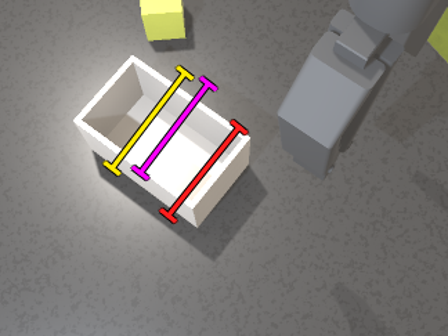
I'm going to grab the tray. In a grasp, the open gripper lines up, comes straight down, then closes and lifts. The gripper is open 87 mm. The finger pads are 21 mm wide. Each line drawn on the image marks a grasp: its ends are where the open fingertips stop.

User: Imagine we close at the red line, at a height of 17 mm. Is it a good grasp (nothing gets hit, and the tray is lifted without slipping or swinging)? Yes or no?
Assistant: Yes
